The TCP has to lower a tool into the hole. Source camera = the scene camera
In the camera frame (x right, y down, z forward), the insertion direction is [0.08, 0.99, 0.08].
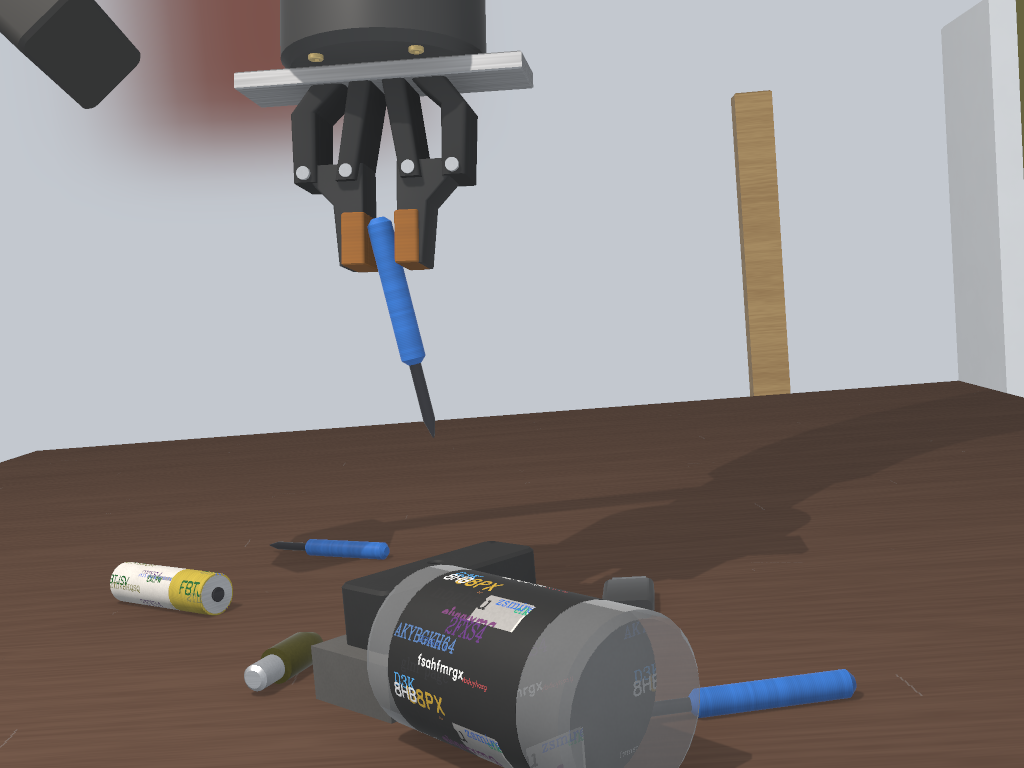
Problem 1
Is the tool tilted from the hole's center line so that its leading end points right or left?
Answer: right

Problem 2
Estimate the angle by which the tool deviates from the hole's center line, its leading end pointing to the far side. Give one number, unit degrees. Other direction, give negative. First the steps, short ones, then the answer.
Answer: If it were straight, the tool would be seen about 83° from end-on
It's seen about 84° from end-on
Its upper end leans 84 - 83 = 1° to the far side, so its leading end points to the near side
So: -1

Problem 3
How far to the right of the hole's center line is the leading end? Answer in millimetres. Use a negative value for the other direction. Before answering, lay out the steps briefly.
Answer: Leading end at (433,437), hole at (435,562)
Gap along the axis ≈ 43.5 mm
Pushed straight in, it lands at (444,561)
Its miss has a component of 9.3 px right
Scale that way ≈ 2.89 px/mm
Offset = 9.3 / 2.89 = 3.2 mm
So: 3.2
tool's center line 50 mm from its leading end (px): (397,296)
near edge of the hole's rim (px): (435,563)
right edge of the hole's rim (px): (442,561)
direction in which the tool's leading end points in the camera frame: [0.24, 0.97, 0.07]
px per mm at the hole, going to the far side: 0.7
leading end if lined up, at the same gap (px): (424,438)
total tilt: 9°
